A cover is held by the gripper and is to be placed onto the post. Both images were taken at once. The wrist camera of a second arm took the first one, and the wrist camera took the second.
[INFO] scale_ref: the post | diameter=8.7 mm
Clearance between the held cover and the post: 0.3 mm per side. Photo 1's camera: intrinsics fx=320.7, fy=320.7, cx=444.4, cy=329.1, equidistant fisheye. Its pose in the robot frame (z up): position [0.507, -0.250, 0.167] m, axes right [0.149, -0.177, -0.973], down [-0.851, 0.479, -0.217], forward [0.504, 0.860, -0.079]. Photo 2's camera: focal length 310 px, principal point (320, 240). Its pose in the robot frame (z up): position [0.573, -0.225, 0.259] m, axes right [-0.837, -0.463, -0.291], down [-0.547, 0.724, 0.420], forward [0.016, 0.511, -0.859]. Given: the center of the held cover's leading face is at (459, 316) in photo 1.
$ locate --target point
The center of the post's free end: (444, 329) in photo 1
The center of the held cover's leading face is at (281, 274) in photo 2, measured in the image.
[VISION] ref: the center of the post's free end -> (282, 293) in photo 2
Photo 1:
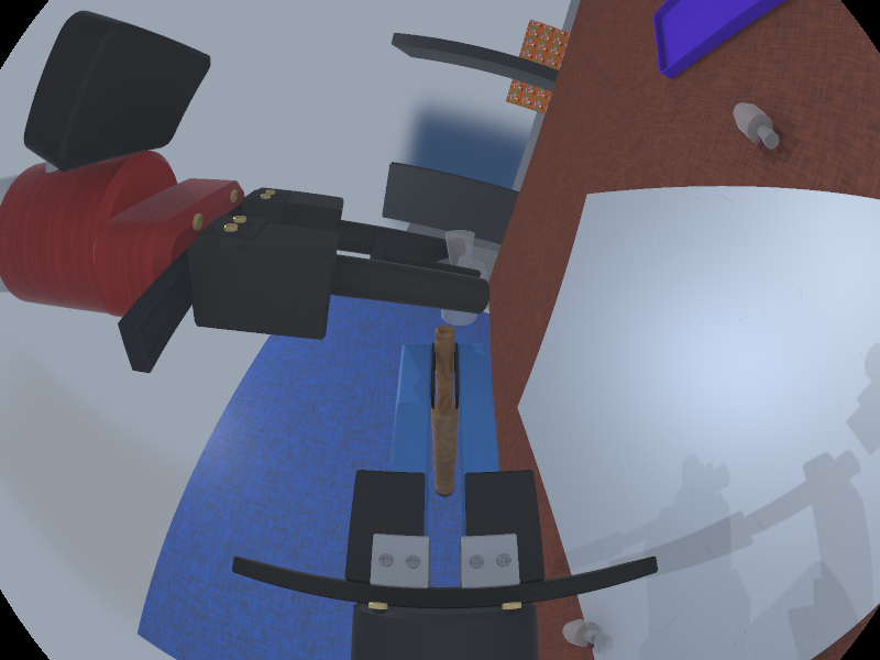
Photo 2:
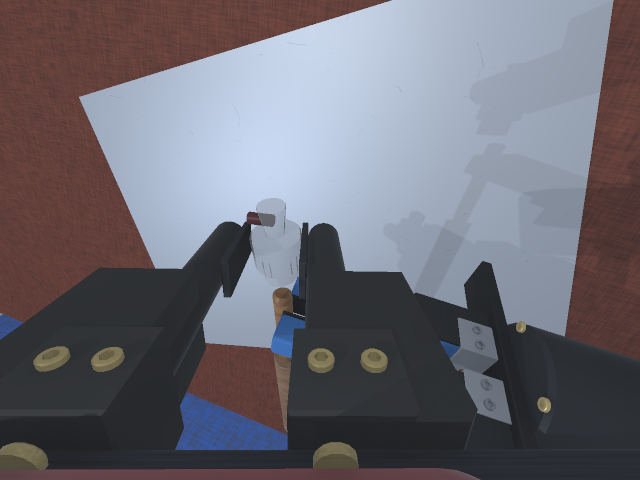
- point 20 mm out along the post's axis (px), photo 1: (444, 288)
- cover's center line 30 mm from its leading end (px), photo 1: (459, 249)
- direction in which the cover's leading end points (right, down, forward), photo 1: [0.01, 0.84, 0.54]
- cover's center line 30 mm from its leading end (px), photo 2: (273, 219)
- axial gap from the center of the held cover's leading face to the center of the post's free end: 5 mm
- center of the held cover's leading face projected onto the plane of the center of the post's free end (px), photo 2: (282, 282)
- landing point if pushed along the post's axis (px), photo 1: (458, 326)
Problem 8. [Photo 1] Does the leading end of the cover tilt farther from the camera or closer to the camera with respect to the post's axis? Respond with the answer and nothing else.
closer
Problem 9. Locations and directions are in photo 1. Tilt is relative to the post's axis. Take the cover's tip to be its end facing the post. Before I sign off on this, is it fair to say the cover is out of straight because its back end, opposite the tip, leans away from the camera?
Yes
